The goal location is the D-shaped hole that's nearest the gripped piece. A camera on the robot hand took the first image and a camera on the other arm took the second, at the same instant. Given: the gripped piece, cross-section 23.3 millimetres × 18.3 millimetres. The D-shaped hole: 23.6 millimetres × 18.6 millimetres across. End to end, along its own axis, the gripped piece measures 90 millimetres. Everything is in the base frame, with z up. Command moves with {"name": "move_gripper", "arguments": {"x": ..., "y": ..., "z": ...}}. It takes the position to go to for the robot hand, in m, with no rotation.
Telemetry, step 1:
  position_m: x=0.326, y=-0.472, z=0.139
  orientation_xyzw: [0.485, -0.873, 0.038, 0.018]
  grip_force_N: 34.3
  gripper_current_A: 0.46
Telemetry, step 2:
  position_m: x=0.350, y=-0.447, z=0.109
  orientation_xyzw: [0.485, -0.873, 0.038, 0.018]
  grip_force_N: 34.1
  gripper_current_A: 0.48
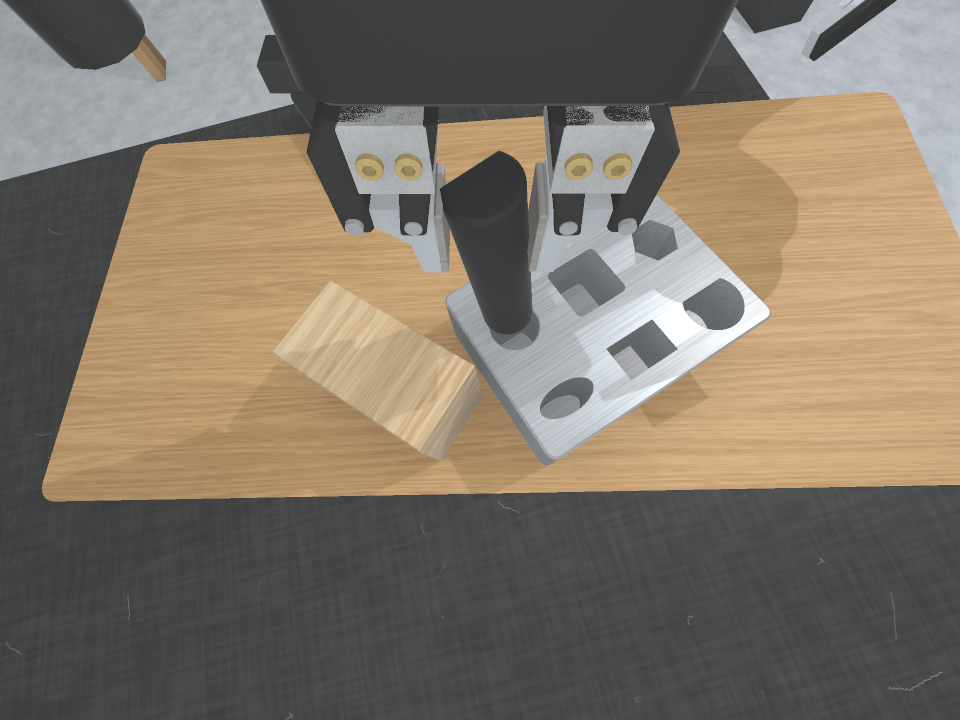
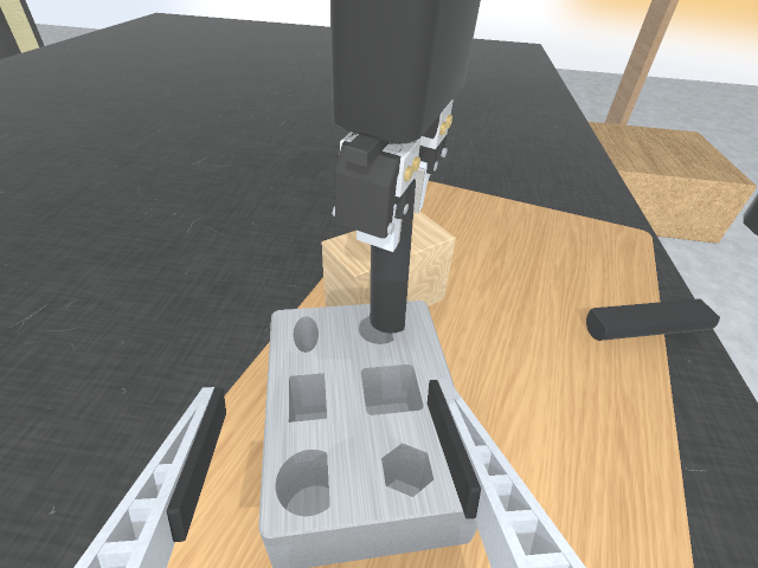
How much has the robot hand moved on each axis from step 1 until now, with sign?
x=0.024, y=0.025, z=-0.030
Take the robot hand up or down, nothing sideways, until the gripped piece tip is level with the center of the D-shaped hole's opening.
{"name": "move_gripper", "arguments": {"x": 0.350, "y": -0.447, "z": 0.104}}
